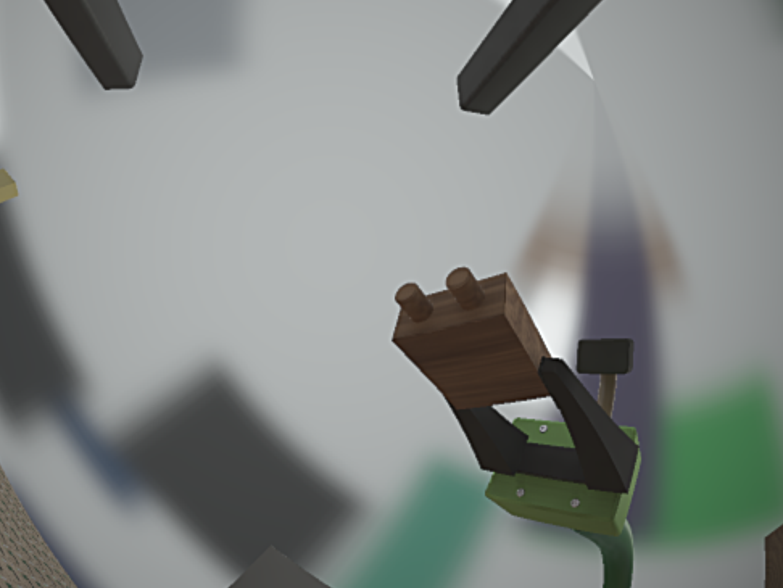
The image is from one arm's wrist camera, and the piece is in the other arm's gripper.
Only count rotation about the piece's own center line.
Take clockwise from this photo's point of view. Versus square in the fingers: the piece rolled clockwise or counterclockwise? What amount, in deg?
Counterclockwise, 14 degrees
